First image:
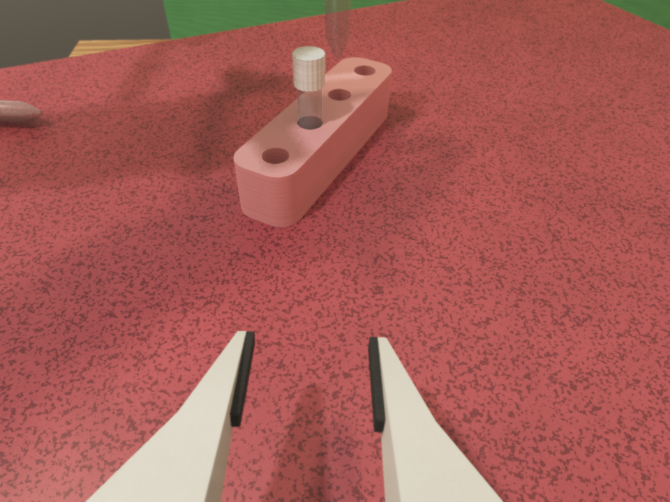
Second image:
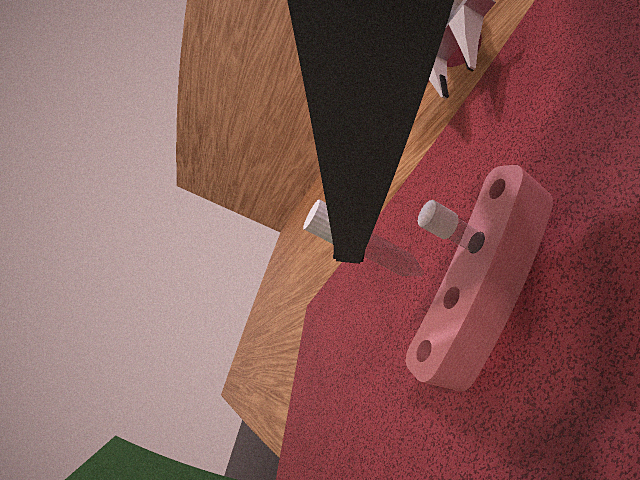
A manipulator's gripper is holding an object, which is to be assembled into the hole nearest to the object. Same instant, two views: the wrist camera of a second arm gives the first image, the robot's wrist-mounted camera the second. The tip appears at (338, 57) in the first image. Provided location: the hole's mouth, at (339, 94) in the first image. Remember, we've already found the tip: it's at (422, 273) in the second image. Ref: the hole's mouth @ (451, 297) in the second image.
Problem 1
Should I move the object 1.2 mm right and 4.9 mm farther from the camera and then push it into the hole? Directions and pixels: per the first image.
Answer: Not yet. Tilt the object's tail end 2° right, pivoting on its tip. Then make that move, and guide it straight in.
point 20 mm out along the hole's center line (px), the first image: (340, 59)
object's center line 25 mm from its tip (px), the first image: (337, 6)
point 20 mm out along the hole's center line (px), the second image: (423, 285)
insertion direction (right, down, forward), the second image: [0.89, 0.40, 0.20]
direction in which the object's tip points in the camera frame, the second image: [0.87, 0.44, 0.23]
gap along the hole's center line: 23.2 mm
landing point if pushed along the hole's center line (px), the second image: (454, 288)
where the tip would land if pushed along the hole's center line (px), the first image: (337, 99)
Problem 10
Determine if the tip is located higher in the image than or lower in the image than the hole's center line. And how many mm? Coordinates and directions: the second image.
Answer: higher, 4.9 mm
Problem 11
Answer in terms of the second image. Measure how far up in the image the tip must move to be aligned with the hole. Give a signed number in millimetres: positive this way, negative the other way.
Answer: -4.9
